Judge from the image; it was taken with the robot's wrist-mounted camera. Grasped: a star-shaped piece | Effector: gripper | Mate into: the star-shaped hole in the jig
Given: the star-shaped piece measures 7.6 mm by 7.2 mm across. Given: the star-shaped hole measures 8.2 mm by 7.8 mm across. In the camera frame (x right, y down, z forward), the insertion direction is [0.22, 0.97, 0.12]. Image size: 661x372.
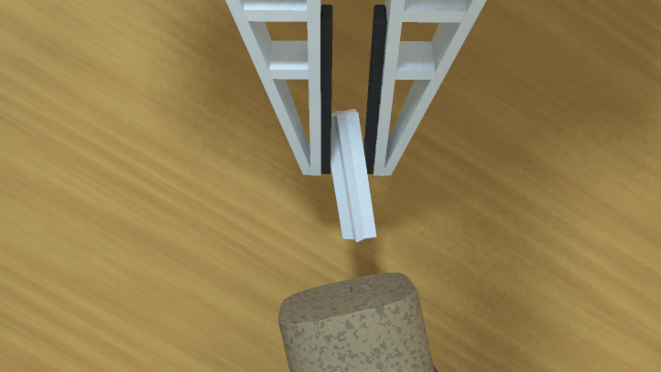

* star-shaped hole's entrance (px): [358, 287]
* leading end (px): [361, 237]
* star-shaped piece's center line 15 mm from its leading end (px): [350, 170]
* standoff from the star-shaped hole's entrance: 10.7 mm
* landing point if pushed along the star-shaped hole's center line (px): [371, 284]
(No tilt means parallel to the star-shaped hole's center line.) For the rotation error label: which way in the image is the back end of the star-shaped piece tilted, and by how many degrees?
Right, 3°
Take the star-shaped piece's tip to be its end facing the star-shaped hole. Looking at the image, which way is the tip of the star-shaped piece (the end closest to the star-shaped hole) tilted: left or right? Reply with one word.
left
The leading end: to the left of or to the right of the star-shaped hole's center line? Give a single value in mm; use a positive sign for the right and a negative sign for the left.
+3.0
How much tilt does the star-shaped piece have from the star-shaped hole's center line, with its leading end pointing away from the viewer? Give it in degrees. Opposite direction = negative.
+10
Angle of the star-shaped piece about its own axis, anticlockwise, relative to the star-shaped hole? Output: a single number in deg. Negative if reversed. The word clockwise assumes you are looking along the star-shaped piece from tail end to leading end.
-1
